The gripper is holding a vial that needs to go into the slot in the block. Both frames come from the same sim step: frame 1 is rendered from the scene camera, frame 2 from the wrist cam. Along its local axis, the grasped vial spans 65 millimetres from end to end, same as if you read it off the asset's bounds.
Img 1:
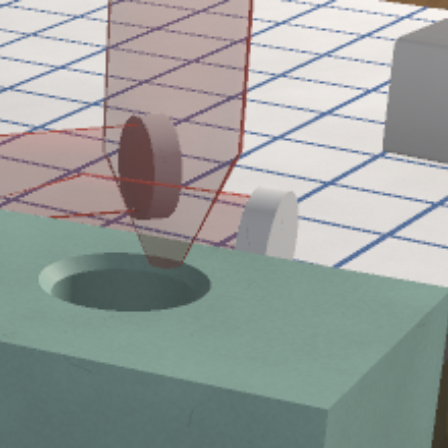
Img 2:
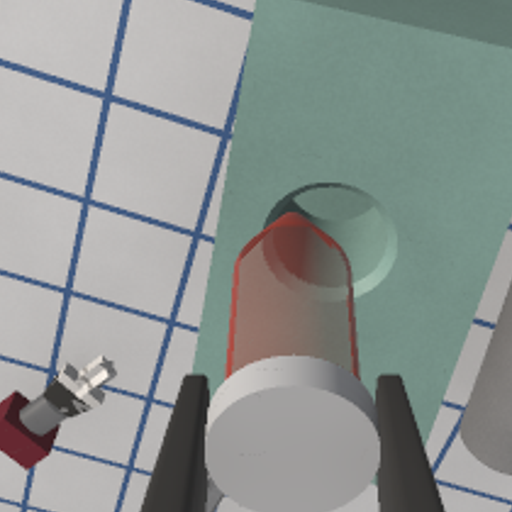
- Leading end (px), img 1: (165, 261)
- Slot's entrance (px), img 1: (124, 281)
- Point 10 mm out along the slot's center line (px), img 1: (128, 218)
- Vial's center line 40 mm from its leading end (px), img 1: (180, 7)
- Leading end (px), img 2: (292, 224)
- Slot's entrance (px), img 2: (329, 244)
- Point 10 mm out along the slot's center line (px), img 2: (326, 272)
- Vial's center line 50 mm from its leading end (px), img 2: (292, 389)
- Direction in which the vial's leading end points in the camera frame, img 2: [0.00, -0.64, 0.77]
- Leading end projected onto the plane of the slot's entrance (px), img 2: (293, 220)
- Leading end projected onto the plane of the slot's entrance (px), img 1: (164, 269)

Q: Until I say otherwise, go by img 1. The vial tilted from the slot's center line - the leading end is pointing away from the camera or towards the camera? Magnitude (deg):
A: Away, 4 degrees

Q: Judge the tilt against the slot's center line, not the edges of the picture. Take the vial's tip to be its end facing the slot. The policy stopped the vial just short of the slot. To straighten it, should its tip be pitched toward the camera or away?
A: Its tip should be pitched toward the camera.

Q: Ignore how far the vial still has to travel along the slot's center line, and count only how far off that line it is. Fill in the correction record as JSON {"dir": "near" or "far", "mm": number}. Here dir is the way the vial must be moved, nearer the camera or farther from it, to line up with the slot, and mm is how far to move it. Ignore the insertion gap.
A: {"dir": "near", "mm": 5.9}

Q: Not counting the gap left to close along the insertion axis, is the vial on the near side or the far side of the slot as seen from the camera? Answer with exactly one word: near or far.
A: far
